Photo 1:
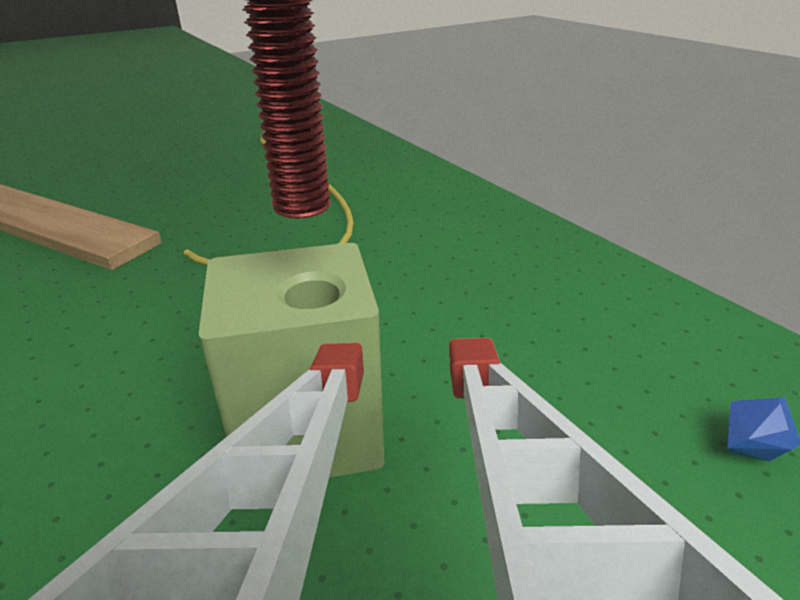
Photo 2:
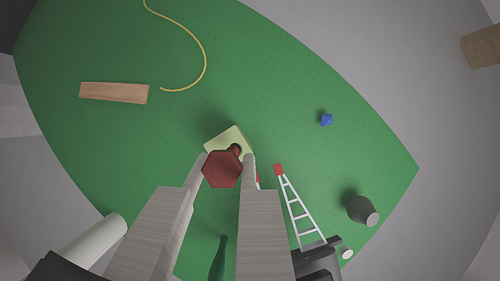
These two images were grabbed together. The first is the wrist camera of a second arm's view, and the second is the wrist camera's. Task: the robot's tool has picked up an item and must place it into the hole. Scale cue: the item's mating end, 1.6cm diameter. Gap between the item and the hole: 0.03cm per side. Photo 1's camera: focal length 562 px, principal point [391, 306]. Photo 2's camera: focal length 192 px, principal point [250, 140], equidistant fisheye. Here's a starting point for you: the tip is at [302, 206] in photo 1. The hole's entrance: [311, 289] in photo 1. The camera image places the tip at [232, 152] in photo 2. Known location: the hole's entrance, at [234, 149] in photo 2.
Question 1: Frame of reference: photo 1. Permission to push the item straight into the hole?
Yes. It's lined up and straight, so slide it straight in.
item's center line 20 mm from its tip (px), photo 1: [293, 133]
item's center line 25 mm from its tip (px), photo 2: [230, 156]
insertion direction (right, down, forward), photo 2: [0.00, -0.07, 1.00]
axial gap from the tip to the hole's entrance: 26.8 mm
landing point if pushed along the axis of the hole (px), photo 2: [234, 149]
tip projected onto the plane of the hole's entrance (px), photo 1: [311, 289]
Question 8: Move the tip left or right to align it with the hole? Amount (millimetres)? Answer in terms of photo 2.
0.2 mm left
